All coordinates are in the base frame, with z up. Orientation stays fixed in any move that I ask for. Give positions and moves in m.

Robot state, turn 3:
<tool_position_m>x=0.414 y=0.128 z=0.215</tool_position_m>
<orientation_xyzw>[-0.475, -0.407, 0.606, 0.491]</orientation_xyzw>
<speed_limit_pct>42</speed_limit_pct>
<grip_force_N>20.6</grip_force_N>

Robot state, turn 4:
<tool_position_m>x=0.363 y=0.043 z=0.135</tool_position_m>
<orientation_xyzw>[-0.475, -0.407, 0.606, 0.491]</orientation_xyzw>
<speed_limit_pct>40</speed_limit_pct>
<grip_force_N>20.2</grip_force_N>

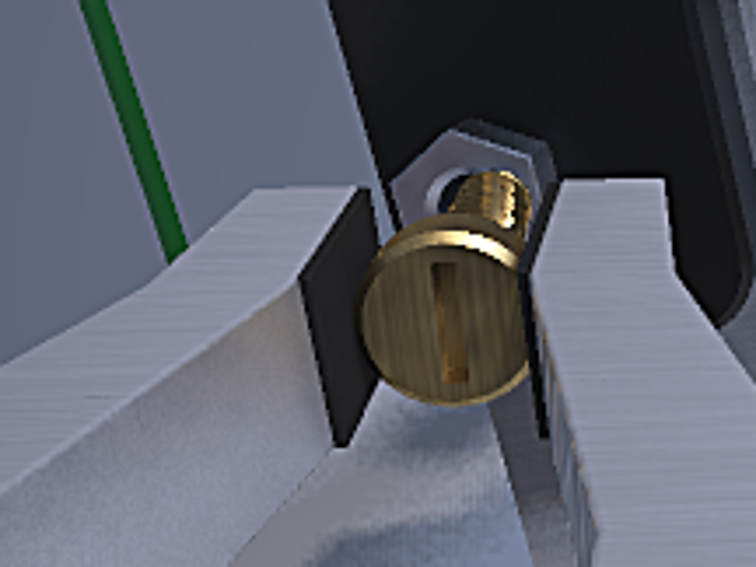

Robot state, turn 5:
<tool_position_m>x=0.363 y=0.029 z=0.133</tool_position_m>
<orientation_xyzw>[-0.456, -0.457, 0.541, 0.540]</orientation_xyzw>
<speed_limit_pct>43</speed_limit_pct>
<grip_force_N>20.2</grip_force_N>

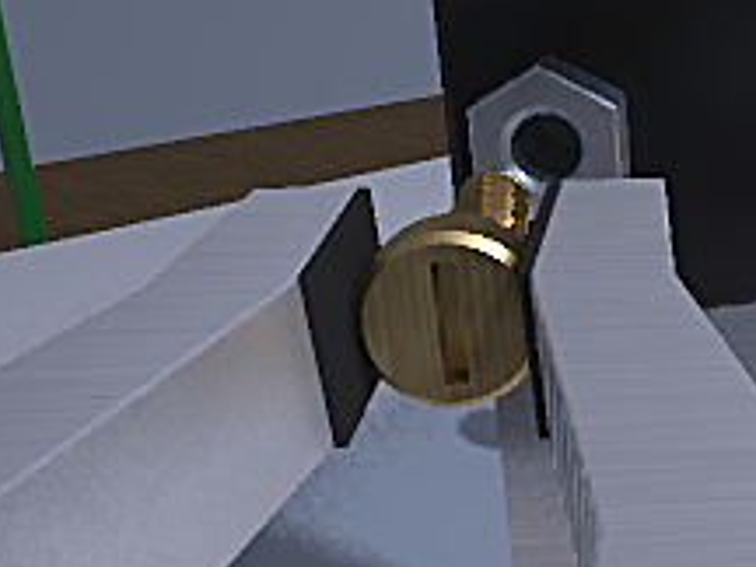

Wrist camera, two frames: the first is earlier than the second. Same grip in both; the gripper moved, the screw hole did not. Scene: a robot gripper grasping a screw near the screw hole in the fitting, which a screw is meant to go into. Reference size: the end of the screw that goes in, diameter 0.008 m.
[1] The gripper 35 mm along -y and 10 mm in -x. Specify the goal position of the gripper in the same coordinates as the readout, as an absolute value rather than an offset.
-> x=0.353 y=-0.006 z=0.133
